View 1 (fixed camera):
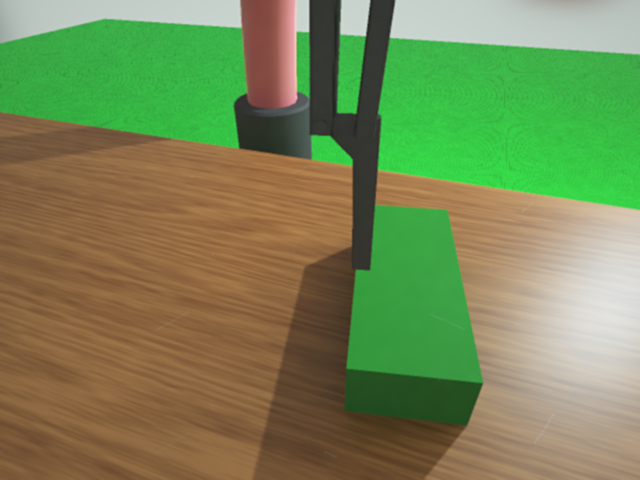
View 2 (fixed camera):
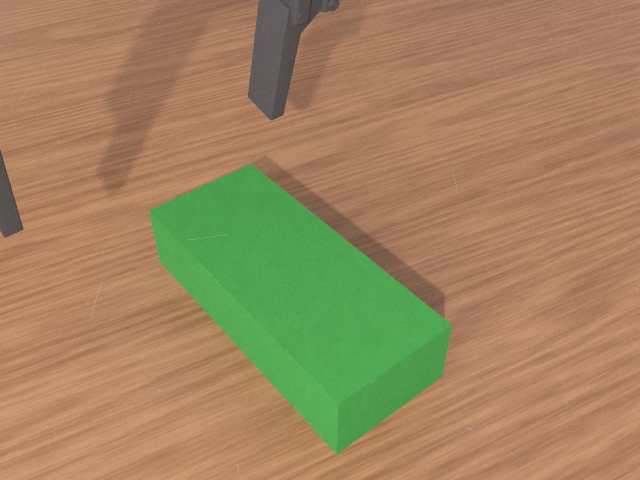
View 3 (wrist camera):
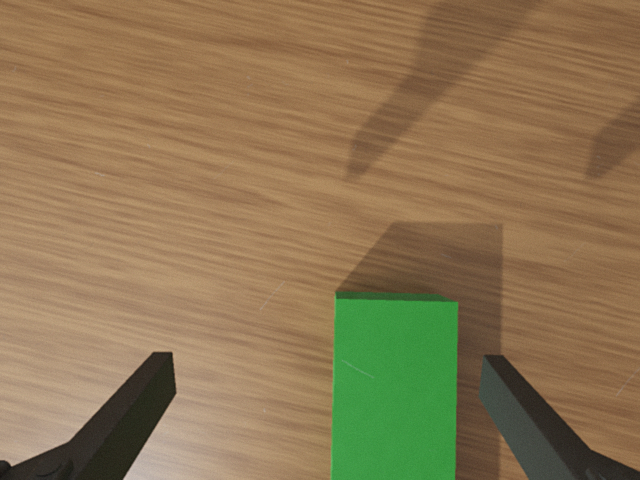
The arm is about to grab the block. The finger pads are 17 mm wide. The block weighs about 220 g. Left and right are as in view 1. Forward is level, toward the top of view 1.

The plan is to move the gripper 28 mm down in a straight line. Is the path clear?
Yes.
